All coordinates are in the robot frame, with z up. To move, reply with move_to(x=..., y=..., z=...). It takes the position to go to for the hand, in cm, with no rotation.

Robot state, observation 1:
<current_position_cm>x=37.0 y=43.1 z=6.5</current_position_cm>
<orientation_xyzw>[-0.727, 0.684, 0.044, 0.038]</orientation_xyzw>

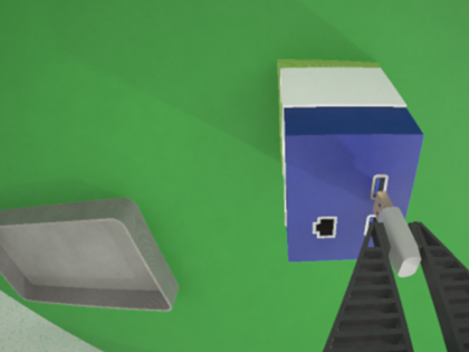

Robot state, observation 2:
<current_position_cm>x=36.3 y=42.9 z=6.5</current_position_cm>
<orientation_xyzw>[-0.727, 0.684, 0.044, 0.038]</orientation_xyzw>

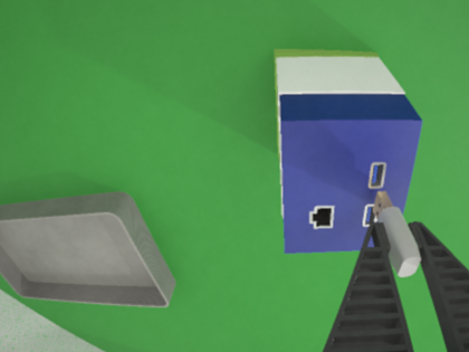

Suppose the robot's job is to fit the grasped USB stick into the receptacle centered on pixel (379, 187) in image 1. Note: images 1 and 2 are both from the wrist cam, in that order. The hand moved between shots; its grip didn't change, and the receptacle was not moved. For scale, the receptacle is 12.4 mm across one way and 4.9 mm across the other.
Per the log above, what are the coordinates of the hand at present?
x=36.3 y=42.9 z=6.5
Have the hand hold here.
move_to(x=36.3, y=42.9, z=6.5)
